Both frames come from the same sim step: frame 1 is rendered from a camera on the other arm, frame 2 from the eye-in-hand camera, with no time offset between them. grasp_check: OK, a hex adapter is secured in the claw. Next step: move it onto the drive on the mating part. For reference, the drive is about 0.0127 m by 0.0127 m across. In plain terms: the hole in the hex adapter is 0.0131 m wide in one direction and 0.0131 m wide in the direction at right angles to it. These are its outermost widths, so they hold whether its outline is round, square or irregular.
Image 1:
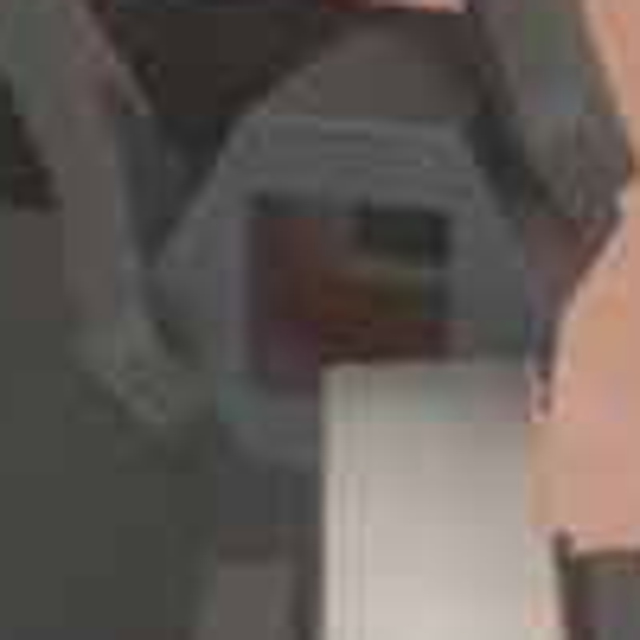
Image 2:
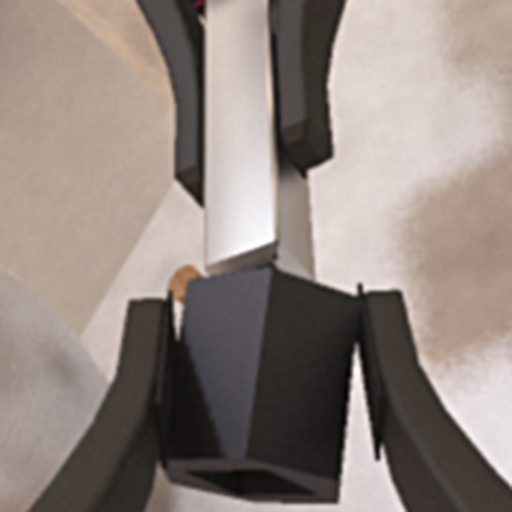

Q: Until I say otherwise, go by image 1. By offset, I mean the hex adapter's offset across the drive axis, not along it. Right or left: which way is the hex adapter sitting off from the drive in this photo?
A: left
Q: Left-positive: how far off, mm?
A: 5.0 mm
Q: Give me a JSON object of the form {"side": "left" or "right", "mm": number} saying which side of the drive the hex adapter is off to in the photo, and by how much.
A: {"side": "left", "mm": 5.0}
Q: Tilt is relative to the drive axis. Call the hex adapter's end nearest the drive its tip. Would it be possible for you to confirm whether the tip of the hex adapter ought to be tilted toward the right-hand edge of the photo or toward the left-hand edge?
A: It ought to be tilted toward the right-hand edge.
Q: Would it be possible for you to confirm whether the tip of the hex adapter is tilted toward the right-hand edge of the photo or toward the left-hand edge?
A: It is tilted toward the left-hand edge.
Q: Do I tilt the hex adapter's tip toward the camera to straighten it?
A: No.
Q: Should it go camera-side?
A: No.
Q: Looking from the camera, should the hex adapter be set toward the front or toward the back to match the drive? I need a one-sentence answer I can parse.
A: It should be set toward the back.
